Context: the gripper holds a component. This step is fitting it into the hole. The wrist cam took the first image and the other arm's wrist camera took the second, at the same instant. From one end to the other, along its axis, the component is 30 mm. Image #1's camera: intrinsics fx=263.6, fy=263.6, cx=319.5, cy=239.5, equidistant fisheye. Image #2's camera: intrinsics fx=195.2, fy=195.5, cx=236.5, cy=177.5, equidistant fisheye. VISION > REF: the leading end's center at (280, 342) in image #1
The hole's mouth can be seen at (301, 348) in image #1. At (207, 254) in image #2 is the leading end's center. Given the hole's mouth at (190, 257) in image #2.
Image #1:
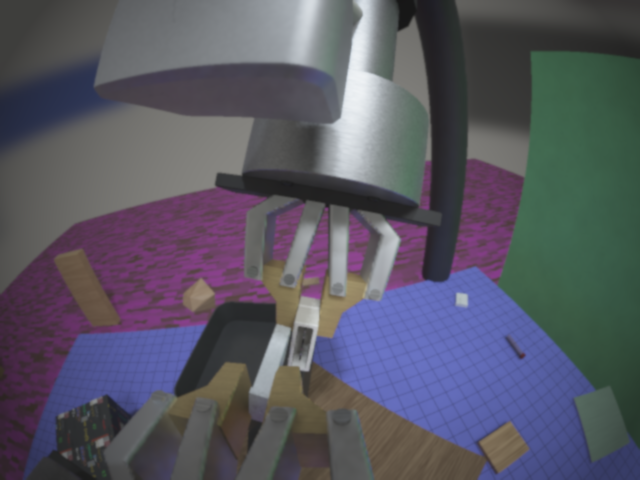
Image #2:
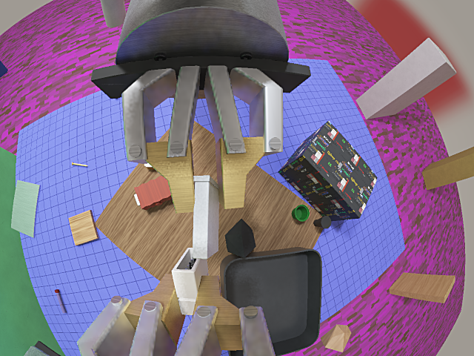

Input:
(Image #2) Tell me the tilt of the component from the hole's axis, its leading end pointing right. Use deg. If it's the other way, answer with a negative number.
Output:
-7.6
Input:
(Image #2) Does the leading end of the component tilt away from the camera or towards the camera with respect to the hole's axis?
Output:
Towards
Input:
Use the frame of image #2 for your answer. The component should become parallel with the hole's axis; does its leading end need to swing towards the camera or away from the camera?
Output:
Away
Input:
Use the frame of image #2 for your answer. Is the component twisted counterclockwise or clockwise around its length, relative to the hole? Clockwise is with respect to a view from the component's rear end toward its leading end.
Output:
Clockwise
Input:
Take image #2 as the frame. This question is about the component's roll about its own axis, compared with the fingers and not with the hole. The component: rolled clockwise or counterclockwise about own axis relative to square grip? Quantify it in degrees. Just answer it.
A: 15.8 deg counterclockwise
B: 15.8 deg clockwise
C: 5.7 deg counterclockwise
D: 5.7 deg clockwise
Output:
B
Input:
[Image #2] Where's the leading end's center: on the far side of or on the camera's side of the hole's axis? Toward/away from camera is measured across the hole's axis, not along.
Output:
Camera's side
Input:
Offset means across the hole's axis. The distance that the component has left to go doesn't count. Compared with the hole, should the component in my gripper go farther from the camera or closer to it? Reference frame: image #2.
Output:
It should go farther from the camera.
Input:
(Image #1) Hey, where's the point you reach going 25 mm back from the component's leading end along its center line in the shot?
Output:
(262, 397)
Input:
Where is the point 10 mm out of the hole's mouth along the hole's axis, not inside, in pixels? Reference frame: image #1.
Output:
(299, 364)
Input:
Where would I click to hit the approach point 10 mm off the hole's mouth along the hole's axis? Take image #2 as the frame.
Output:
(187, 236)
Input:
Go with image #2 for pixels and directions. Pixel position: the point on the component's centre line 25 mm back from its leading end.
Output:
(208, 193)
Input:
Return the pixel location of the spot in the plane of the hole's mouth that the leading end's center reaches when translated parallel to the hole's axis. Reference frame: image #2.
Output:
(207, 261)
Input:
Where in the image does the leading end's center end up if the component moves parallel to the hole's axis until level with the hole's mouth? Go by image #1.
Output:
(282, 337)
